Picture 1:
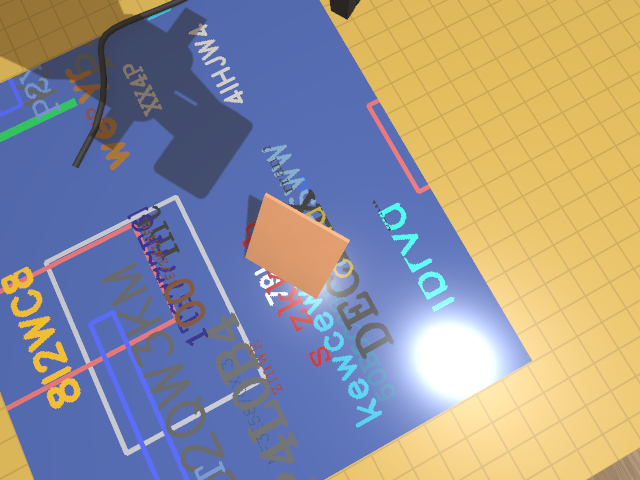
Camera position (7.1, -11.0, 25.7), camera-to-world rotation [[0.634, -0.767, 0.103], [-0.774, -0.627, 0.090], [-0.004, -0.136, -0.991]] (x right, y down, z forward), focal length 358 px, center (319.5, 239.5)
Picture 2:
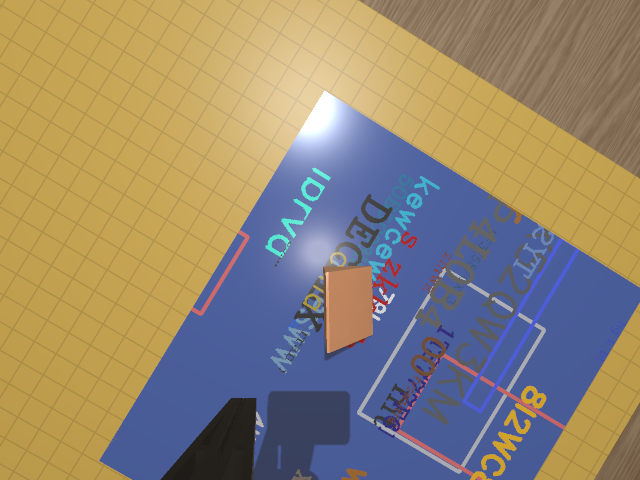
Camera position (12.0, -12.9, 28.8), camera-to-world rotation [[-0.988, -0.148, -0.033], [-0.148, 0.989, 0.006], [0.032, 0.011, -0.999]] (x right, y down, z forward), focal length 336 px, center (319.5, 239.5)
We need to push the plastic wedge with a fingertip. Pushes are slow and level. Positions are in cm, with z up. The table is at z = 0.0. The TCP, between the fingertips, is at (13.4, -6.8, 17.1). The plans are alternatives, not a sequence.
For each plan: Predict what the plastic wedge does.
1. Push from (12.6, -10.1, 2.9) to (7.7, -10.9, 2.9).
It slides, and turns clockwise by about 45° (seen from above).
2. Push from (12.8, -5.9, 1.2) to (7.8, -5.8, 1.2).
It slides, and turns counterclockwise by about 40° (seen from above).
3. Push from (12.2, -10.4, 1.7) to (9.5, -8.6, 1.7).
It slides, and turns clockwise by about 15° (seen from above).
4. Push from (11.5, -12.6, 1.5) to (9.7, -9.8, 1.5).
It slides along with almost no turn.
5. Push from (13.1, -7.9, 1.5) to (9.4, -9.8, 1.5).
It slides, and turns clockwise by about 30° (seen from above).
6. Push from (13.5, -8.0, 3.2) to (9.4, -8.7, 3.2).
It slides, and turns clockwise by about 15° (seen from above).
